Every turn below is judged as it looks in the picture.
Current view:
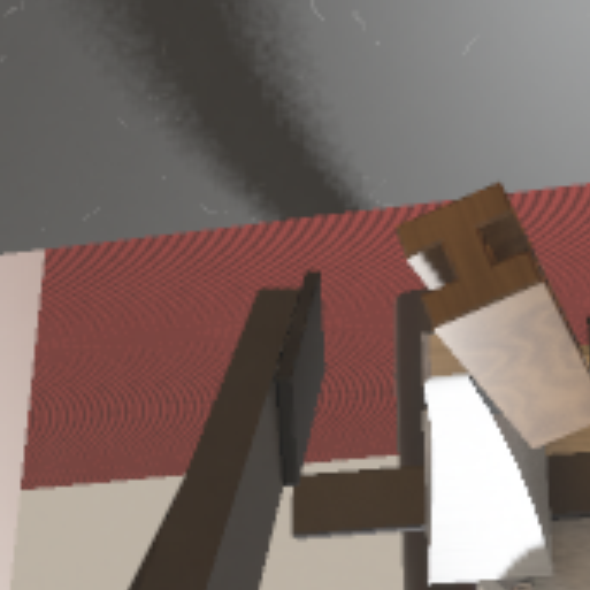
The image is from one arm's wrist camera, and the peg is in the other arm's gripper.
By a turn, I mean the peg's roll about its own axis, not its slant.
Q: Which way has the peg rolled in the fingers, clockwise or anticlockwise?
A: anticlockwise
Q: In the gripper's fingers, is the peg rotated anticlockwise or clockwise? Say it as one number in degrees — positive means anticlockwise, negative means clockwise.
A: 18
